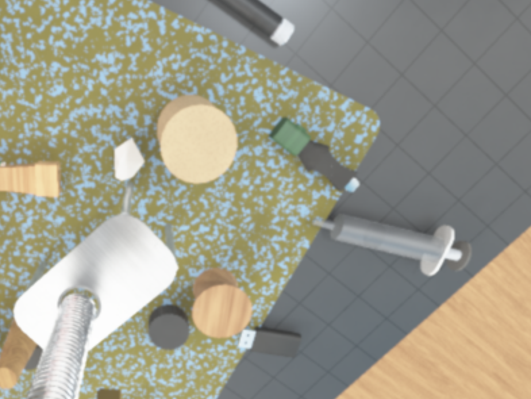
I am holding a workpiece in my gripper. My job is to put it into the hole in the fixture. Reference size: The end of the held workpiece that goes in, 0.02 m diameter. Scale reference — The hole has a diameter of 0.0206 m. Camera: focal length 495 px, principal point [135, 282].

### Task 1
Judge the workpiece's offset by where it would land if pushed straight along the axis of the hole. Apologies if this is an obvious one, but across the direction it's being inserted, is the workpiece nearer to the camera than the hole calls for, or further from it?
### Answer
further
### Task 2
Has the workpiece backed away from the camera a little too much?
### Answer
Yes
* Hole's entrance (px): [79, 306]
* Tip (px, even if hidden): [78, 309]
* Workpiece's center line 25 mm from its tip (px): [71, 331]
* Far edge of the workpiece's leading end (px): [74, 322]
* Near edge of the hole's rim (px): [84, 289]
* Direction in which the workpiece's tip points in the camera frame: [0.03, -0.40, 0.91]
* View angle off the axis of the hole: 28 degrees
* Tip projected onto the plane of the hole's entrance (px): [78, 308]
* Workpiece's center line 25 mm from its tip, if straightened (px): [71, 331]
